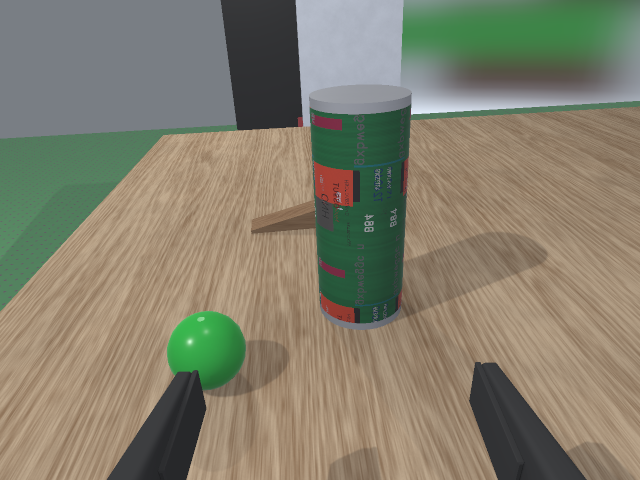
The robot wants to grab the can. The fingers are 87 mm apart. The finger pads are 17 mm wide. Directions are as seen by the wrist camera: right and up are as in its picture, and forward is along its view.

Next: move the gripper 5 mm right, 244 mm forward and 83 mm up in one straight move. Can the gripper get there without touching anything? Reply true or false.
false
